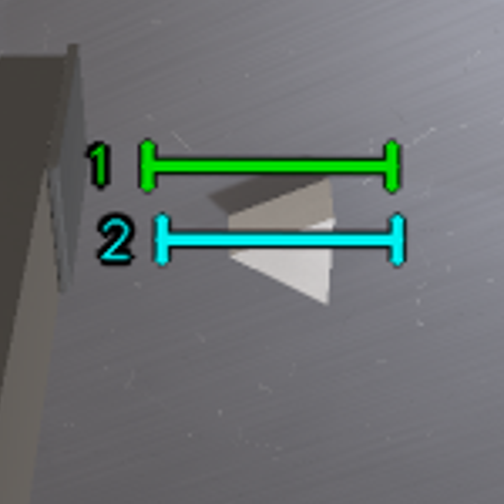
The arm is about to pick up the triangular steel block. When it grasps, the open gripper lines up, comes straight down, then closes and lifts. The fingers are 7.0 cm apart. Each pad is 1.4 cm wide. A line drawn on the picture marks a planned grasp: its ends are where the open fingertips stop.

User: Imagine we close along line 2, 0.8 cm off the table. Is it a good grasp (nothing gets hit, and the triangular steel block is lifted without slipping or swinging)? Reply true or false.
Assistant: true
